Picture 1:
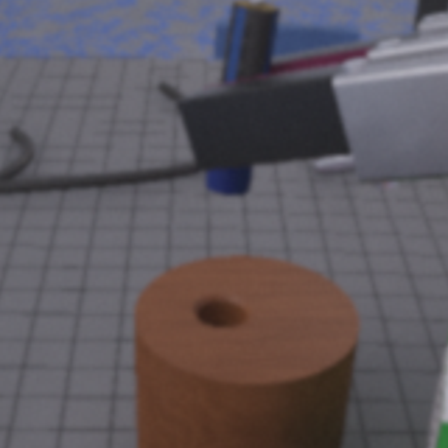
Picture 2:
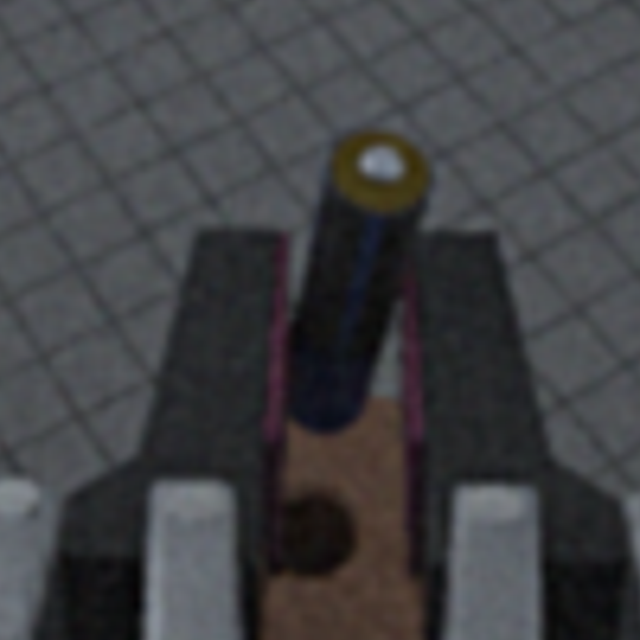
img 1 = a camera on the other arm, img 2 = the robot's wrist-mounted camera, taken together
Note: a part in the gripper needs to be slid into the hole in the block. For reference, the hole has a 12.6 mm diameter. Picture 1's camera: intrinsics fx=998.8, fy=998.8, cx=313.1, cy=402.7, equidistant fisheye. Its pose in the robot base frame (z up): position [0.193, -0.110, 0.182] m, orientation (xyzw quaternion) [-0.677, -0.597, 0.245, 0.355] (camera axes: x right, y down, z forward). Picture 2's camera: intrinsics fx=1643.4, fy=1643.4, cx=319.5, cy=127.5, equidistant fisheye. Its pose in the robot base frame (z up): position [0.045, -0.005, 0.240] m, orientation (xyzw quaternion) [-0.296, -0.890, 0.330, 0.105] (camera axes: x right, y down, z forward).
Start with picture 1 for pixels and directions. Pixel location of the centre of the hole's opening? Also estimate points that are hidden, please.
[222, 310]

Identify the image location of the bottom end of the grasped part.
[227, 188]

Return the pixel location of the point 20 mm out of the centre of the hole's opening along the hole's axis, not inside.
[225, 240]

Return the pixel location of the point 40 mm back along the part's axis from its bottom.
[253, 21]

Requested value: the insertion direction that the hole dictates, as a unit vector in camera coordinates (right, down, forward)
[-0.09, 0.77, 0.63]

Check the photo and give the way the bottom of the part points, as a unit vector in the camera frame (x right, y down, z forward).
[-0.17, 0.83, 0.54]

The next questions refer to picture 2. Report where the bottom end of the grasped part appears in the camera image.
[322, 397]

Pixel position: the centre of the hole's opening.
[311, 532]

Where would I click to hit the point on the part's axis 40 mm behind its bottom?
[374, 194]

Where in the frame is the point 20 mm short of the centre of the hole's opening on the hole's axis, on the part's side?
[309, 460]

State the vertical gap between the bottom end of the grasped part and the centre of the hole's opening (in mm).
32.9 mm

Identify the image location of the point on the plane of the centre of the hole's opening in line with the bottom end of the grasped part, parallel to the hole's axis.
[323, 523]

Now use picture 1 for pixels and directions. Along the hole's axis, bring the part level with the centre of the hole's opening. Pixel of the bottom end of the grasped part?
[221, 306]

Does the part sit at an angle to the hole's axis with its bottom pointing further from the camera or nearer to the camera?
nearer

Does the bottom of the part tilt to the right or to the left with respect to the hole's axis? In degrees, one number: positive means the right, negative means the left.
-5

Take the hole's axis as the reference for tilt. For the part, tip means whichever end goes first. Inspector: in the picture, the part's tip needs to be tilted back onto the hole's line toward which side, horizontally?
Right
